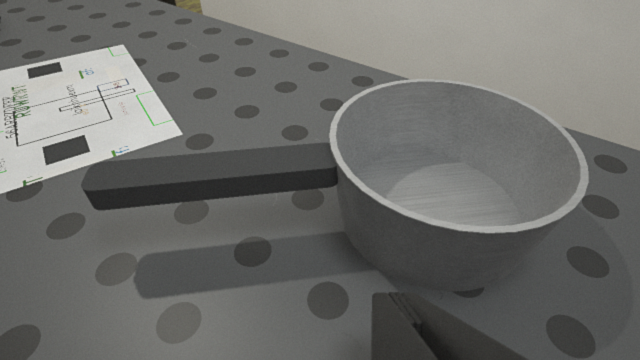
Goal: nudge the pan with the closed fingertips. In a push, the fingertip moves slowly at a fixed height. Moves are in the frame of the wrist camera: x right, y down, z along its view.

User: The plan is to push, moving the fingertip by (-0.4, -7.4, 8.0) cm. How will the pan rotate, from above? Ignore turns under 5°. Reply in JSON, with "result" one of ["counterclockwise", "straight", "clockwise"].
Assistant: {"result": "clockwise"}

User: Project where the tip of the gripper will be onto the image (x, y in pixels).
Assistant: (361, 142)

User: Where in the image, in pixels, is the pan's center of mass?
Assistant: (423, 187)

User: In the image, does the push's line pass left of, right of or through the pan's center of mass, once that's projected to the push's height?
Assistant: Left of it

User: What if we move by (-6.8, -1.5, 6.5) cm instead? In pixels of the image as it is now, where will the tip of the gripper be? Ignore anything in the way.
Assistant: (253, 243)

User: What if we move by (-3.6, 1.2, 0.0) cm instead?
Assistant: (304, 336)
